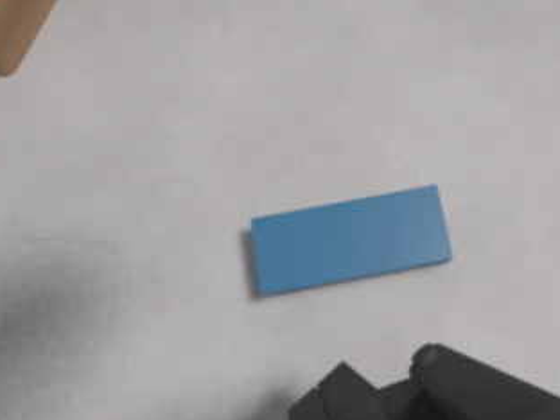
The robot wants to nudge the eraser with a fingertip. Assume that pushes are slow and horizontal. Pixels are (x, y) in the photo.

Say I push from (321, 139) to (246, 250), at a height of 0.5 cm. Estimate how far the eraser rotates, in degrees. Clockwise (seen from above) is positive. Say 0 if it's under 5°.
-32
